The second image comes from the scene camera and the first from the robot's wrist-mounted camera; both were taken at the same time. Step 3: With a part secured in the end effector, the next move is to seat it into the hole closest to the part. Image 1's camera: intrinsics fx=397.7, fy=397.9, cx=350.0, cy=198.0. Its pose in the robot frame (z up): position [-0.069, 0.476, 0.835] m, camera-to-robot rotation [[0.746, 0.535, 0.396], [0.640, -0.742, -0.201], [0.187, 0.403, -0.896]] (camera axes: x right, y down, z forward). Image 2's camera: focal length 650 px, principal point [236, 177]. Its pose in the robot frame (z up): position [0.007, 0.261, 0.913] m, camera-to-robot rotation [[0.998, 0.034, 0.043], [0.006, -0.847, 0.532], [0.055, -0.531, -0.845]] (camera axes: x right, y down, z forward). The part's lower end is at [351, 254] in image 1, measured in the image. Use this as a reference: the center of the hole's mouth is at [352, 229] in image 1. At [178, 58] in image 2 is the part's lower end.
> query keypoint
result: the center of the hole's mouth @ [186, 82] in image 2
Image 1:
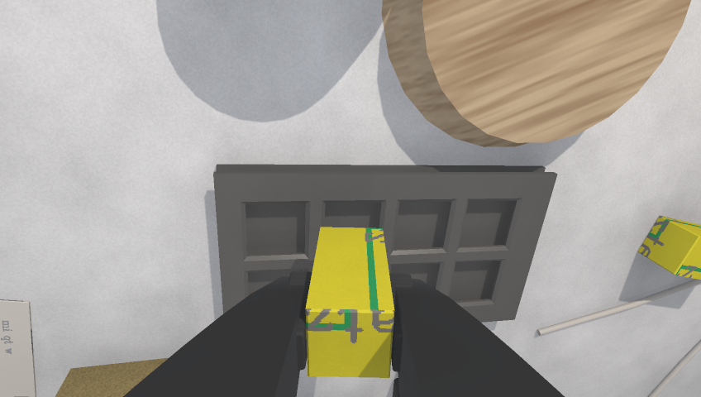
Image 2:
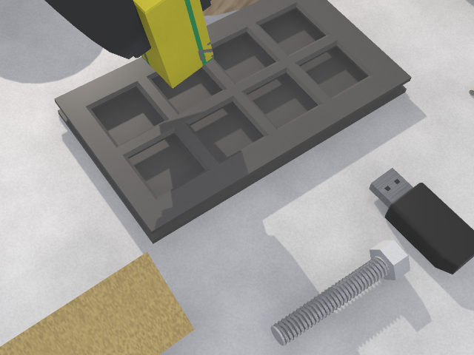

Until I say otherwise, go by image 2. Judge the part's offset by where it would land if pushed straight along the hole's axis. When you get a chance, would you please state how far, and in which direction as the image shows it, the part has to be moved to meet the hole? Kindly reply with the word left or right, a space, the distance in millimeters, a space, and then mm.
right 3.2 mm

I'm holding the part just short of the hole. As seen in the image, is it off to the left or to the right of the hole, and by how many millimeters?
To the left, 3.2 mm

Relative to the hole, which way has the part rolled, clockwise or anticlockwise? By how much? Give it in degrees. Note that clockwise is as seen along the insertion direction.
3° anticlockwise

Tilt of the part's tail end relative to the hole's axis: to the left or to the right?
left

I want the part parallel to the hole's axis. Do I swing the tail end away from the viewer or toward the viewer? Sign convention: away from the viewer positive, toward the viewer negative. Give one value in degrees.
5

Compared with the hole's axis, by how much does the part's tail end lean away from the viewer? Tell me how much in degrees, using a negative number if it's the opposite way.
-5

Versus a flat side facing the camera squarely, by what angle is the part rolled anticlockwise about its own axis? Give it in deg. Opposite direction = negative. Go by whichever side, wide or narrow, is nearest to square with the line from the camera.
22

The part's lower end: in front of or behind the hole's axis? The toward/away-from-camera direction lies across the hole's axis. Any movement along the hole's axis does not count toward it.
in front

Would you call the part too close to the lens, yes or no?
Yes
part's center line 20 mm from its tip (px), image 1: [350, 288]
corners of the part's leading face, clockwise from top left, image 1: [322, 227], [380, 228], [378, 279], [322, 277]
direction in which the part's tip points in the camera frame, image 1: [0.01, -0.38, 0.93]
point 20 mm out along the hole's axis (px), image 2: [186, 49]
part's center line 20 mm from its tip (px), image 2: [166, 25]
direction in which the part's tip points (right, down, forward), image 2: [0.12, 0.44, 0.89]
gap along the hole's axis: 17.1 mm
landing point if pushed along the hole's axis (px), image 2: [178, 86]
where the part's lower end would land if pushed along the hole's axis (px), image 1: [342, 230]
